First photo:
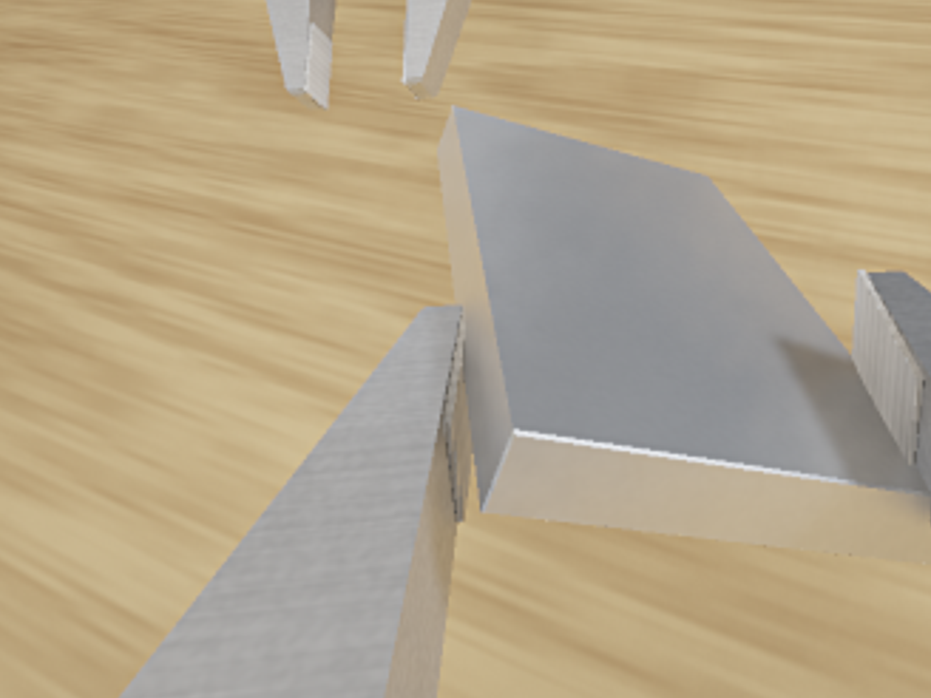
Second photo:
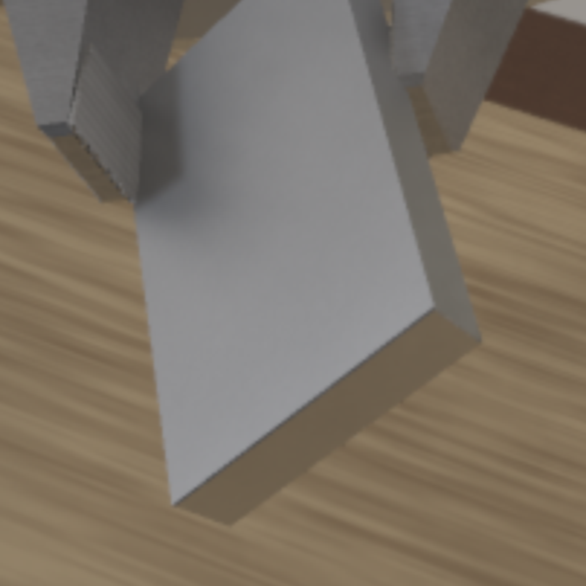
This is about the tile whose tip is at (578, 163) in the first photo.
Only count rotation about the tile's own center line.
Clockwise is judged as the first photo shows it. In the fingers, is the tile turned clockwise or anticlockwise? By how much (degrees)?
24° clockwise

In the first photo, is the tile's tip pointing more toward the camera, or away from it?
away

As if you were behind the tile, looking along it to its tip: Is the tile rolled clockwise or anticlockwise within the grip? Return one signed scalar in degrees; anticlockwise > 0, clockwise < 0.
-24

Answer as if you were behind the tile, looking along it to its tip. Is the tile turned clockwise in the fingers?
yes

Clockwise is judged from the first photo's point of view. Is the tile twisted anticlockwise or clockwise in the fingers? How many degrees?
24° clockwise
